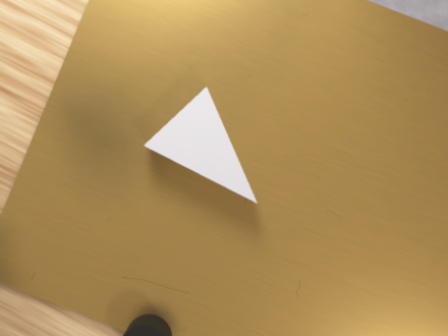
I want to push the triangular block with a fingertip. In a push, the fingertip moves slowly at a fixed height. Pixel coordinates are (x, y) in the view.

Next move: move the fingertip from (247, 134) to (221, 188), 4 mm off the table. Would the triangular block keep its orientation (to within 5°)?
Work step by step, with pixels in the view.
In the view, it goes mostly down.
The center of mass is at (203, 145).
The push's line passes right of the center of mass.
Pushing down, right of the center of mass, turns it clockwise.
Answer: No
